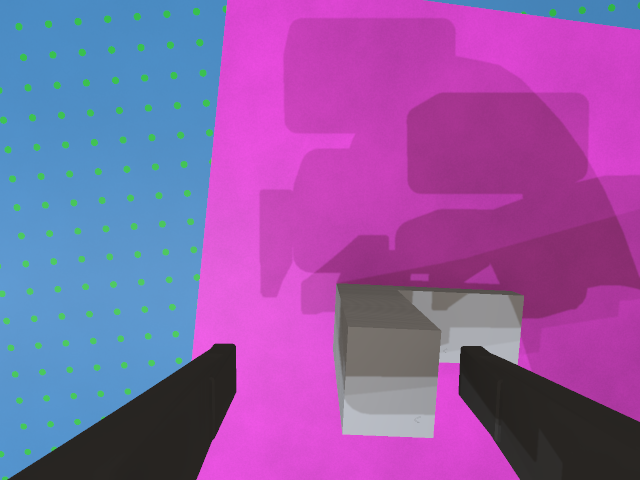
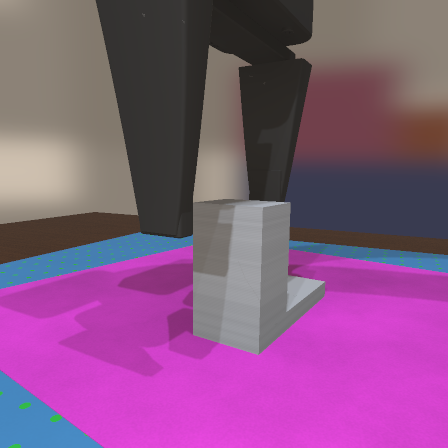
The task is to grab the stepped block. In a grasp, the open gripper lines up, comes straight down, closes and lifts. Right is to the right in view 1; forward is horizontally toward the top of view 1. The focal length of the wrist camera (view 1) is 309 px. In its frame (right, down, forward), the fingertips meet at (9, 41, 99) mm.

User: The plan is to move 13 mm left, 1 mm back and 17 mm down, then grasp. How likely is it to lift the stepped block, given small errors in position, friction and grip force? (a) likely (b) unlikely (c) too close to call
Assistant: b
